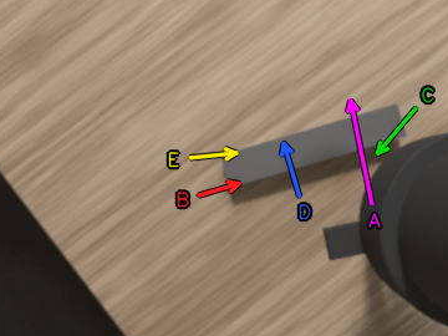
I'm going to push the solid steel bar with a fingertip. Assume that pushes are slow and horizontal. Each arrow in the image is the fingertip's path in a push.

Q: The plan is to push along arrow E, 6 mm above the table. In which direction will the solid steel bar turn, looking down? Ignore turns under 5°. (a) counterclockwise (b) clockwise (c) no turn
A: c
